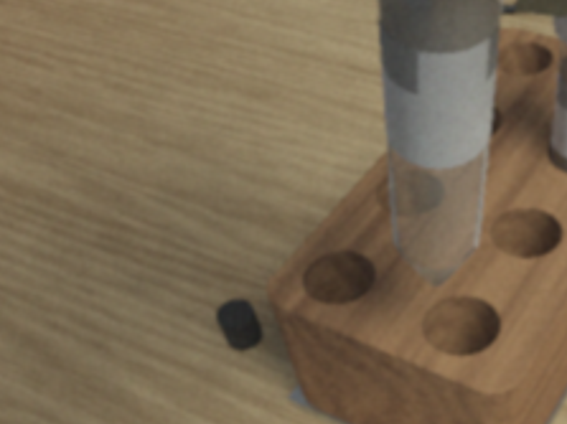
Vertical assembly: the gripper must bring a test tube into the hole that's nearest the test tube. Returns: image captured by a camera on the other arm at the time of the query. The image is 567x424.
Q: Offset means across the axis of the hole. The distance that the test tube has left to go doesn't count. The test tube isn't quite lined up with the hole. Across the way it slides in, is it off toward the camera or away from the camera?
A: toward
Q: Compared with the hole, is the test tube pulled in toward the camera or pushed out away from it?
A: Pulled in
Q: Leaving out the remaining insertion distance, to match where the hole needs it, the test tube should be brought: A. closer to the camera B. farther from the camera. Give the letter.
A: B
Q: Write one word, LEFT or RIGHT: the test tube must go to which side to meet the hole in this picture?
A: RIGHT
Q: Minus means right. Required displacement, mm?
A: -6.4 mm
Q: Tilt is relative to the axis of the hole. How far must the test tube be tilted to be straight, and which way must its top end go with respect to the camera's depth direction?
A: 9 degrees, top end away from the camera
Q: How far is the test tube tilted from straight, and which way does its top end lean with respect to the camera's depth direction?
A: 9 degrees, top end toward the camera
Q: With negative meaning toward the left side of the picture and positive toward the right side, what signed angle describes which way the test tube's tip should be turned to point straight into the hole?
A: +3°
